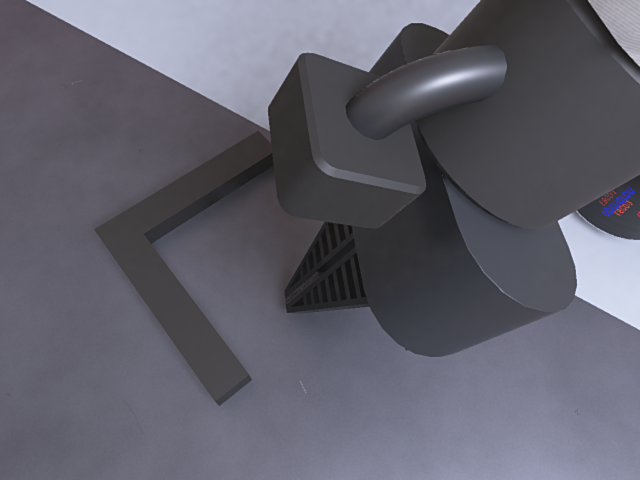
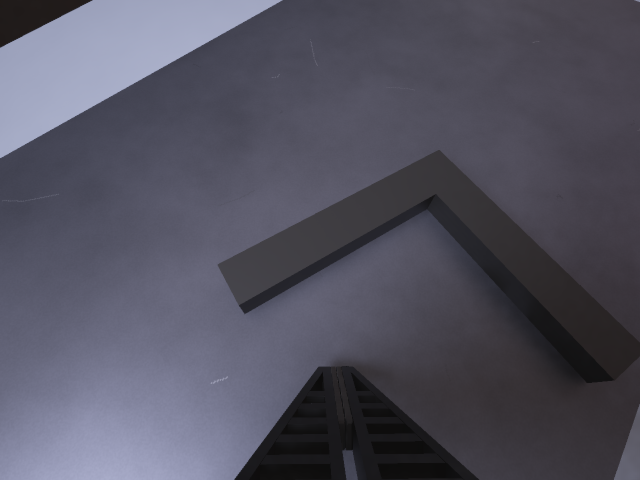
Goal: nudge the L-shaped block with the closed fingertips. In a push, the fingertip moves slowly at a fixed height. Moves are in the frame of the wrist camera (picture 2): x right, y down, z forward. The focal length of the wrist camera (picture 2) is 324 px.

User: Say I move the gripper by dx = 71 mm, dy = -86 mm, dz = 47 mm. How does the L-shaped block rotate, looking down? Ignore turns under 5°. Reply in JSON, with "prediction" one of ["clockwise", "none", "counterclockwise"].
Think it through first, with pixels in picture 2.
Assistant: The push goes from (335, 376) to (462, 180).
In picture 2, it goes mostly up.
The center of mass is at (423, 243).
The push's line passes through the center of mass.
Pushing up, through the center of mass, slides it with almost no turn.
Answer: {"prediction": "none"}
